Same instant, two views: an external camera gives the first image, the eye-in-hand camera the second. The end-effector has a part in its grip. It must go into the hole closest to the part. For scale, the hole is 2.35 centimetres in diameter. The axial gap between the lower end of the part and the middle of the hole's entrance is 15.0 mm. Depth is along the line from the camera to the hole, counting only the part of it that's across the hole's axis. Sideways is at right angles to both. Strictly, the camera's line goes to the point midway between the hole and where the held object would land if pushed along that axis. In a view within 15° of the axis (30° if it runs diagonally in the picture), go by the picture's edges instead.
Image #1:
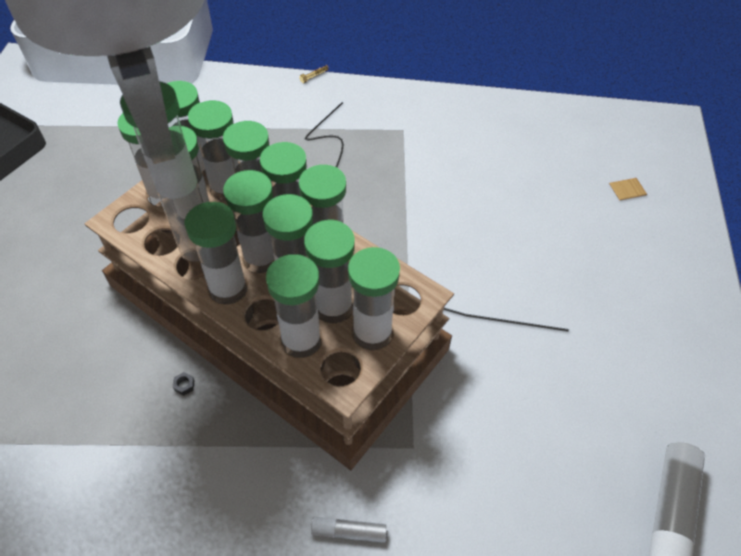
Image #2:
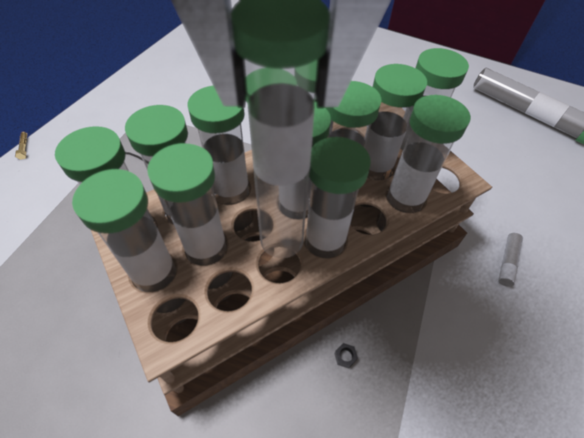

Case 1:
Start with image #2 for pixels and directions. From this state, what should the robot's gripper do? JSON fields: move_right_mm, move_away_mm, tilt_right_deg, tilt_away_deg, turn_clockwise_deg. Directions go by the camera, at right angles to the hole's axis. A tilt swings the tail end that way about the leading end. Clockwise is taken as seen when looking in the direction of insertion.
{"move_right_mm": -1.3, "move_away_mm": -5.2, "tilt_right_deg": 0, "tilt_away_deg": 1, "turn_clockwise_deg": 0}
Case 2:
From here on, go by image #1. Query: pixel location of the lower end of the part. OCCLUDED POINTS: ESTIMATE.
(198, 248)
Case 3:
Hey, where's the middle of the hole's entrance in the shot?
(194, 263)
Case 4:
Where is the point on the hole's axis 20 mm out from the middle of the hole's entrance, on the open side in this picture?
(187, 244)
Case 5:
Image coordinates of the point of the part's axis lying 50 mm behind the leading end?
(179, 193)
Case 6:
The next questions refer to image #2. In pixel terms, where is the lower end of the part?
(281, 240)
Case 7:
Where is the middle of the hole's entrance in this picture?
(279, 262)
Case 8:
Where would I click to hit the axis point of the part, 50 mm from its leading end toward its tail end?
(281, 177)
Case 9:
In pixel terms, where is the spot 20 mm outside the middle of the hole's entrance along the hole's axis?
(279, 243)
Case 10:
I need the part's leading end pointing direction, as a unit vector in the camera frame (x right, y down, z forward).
[-0.02, 0.56, 0.83]
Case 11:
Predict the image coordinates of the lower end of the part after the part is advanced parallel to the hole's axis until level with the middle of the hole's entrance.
(281, 254)
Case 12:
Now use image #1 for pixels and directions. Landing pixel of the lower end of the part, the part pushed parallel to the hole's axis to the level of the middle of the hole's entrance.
(202, 262)
